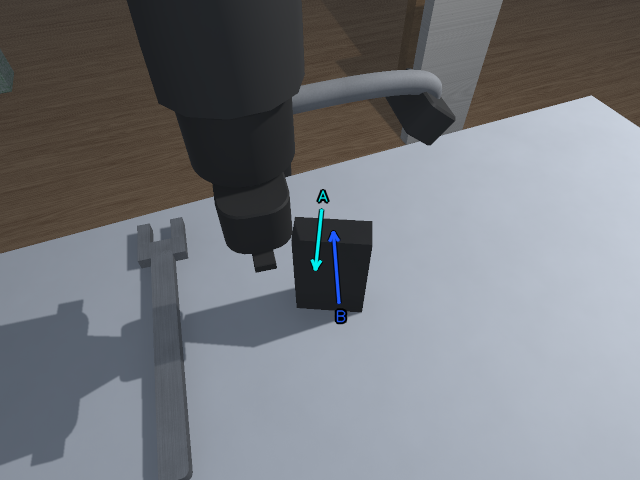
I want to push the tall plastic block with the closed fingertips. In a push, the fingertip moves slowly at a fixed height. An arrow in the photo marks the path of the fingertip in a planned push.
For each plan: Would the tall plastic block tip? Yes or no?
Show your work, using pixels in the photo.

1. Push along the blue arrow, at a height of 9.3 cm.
Center of mass: [331, 268]
Path: [338, 302] to [333, 232]
The push is 9.3 cm up, and the edge of the base is 1.2 cm past the center of mass.
Tipping takes table friction over about 0.1, and most tables have more.
Answer: Yes
